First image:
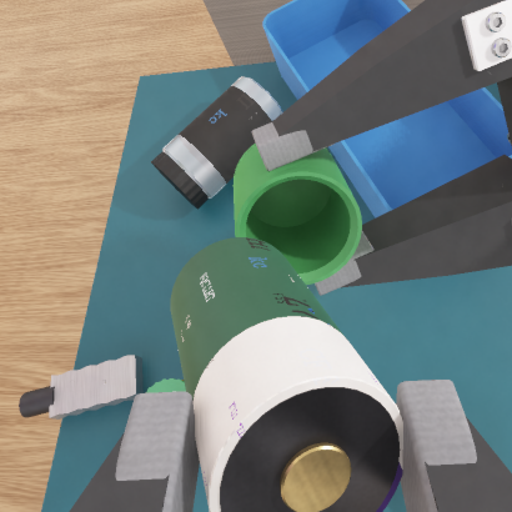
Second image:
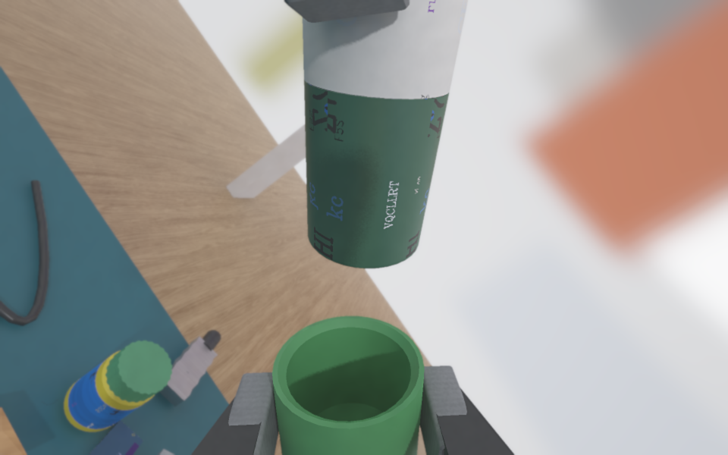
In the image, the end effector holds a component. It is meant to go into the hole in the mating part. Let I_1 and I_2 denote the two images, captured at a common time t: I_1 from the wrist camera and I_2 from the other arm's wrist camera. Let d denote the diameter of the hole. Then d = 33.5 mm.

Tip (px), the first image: (234, 297)
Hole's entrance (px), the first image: (299, 231)
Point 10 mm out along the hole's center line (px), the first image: (303, 247)
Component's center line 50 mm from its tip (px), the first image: (293, 427)
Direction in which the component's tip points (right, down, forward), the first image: [-0.31, -0.18, 0.93]
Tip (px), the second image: (363, 233)
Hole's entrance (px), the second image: (349, 360)
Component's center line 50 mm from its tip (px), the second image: (380, 41)
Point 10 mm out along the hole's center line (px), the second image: (348, 329)
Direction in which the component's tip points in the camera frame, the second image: [-0.07, 0.84, 0.54]
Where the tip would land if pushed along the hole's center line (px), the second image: (363, 315)
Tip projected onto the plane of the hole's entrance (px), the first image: (233, 241)
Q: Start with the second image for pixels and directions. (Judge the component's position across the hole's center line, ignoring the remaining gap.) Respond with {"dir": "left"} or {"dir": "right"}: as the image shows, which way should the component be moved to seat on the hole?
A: {"dir": "left"}
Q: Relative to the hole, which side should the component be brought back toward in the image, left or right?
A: Left
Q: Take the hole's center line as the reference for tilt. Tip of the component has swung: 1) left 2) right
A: 1
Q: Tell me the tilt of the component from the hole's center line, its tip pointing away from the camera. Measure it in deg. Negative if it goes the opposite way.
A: +12.8
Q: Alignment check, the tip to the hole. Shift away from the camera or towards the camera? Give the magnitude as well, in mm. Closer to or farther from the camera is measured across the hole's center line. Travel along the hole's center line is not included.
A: Towards, 20.4 mm
